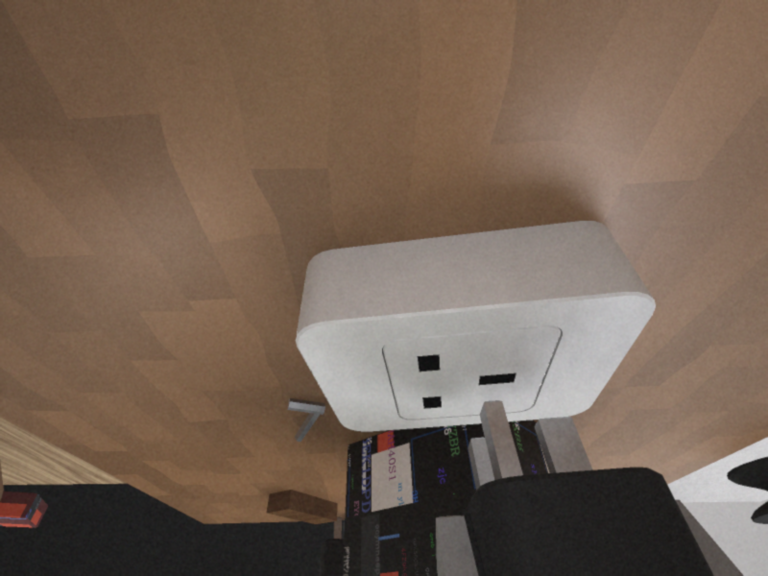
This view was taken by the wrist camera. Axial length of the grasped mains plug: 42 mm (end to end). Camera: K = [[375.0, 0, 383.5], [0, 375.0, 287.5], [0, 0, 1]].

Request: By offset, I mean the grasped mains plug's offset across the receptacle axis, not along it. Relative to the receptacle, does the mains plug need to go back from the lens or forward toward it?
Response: Forward toward the lens, 5.1 mm.
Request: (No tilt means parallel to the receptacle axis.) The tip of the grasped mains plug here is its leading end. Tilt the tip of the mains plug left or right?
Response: Right
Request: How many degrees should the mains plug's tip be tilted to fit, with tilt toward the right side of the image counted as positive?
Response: 2°
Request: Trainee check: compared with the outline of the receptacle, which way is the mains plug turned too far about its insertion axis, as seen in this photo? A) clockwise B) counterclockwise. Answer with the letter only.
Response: A
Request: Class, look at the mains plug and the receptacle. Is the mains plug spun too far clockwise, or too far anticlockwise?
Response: clockwise
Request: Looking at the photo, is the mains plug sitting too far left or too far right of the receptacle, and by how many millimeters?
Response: Too far right, 10.7 mm
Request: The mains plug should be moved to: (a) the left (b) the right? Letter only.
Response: a
